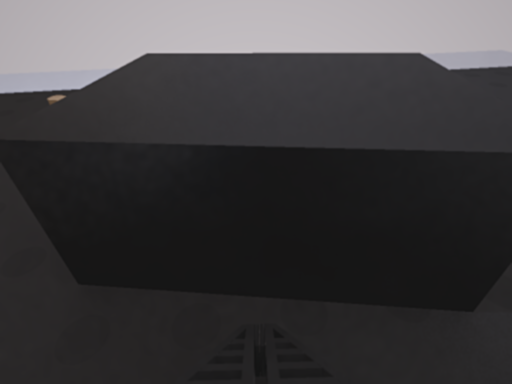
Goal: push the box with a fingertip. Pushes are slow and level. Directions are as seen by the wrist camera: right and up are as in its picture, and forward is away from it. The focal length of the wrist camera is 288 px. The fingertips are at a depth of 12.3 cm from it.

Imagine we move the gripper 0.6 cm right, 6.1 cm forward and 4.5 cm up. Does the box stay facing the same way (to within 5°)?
Yes.
